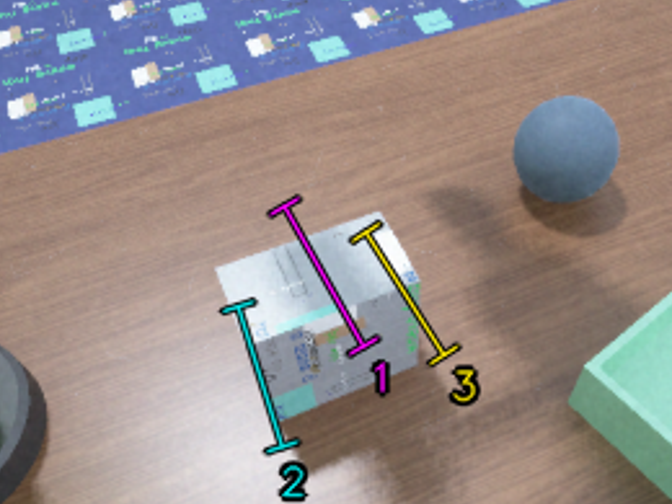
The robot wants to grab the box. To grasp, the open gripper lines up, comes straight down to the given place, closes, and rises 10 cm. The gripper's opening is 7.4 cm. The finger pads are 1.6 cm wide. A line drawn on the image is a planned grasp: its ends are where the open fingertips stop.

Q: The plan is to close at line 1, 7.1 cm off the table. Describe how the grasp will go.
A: The fingers miss it, and close on air.
